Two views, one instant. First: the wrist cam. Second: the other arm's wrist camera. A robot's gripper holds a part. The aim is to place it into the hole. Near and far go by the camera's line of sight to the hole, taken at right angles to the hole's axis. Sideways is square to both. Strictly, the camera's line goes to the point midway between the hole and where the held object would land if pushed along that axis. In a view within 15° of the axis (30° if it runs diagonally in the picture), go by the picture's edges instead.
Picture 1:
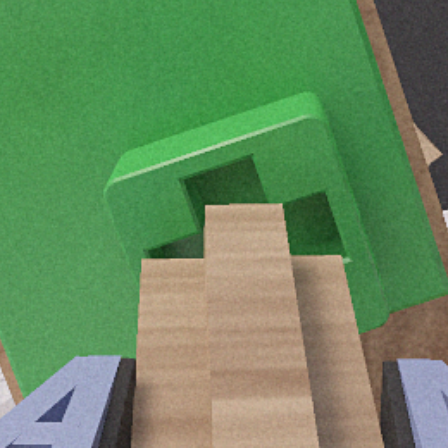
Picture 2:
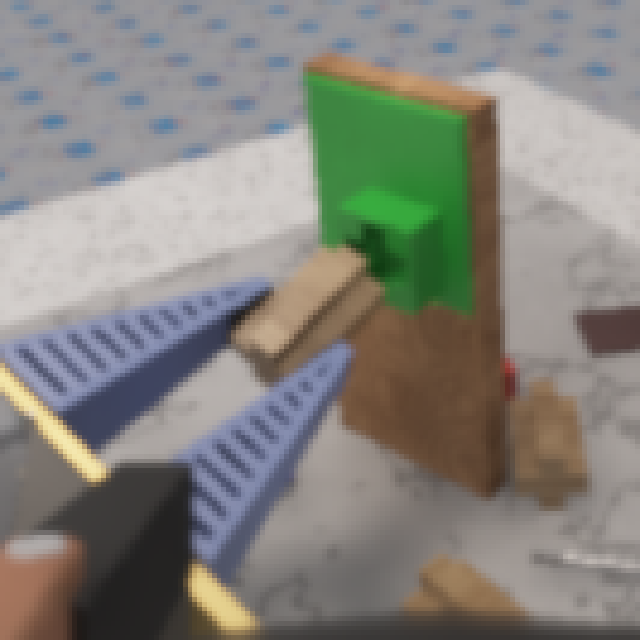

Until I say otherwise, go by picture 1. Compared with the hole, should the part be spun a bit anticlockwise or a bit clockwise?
anticlockwise
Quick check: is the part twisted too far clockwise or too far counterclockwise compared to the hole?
clockwise
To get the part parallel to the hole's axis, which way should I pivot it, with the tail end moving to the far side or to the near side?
near side
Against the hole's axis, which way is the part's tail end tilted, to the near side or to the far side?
far side
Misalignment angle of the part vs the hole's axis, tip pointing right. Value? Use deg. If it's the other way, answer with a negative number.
-5.1
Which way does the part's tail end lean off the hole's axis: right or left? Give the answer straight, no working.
right
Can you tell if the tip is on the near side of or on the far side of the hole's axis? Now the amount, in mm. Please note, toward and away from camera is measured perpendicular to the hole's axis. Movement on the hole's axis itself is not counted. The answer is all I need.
far side, 1.1 mm
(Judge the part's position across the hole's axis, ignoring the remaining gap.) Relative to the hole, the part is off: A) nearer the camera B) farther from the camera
B
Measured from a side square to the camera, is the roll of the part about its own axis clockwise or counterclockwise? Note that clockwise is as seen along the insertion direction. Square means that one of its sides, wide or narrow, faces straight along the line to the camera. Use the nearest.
clockwise
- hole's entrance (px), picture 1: (248, 255)
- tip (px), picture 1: (241, 288)
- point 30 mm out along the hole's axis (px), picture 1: (242, 354)
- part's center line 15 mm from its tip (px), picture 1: (248, 373)
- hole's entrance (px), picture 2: (375, 261)
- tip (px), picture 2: (353, 275)
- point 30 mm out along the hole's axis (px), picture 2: (305, 306)
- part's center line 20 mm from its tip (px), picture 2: (309, 320)
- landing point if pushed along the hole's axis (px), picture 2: (372, 262)
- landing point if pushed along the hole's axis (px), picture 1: (243, 263)
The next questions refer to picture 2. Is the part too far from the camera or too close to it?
Too far from the camera, by 1.3 mm.
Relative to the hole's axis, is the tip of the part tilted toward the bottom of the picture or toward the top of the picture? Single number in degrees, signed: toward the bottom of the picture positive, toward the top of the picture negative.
-11.4
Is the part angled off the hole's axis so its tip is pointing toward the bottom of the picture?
no
